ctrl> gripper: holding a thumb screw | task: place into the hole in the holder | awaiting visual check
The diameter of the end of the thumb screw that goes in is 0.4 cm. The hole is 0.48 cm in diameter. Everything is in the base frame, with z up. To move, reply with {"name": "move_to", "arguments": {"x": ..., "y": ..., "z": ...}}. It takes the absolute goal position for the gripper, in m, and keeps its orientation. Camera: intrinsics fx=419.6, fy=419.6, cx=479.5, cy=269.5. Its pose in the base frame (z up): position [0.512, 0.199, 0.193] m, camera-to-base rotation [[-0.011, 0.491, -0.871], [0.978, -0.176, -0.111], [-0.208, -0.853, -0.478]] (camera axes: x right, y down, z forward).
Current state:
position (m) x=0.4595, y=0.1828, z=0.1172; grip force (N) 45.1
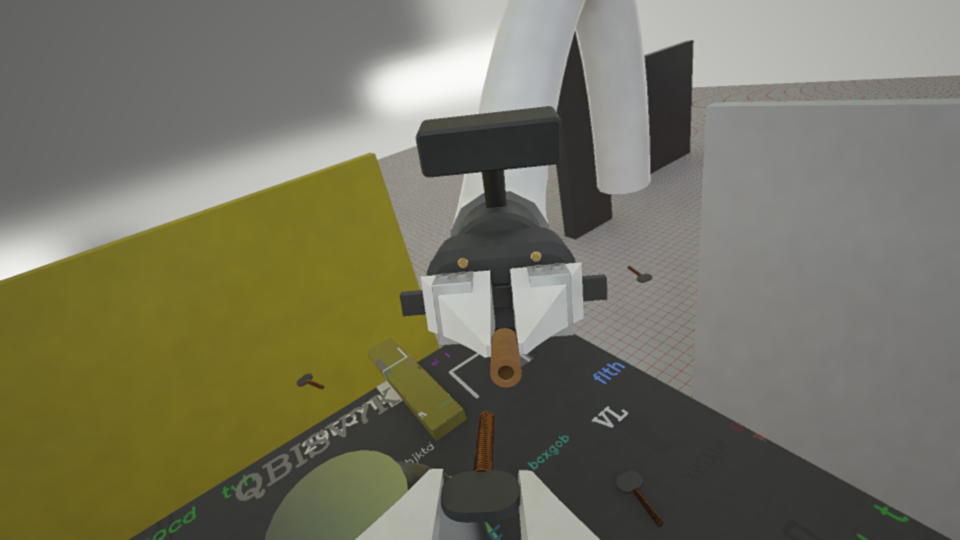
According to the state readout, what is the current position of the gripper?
x=0.4595, y=0.1828, z=0.1172

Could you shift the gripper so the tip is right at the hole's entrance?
{"name": "move_to", "arguments": {"x": 0.4383, "y": 0.1874, "z": 0.1110}}

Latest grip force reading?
45.1 N
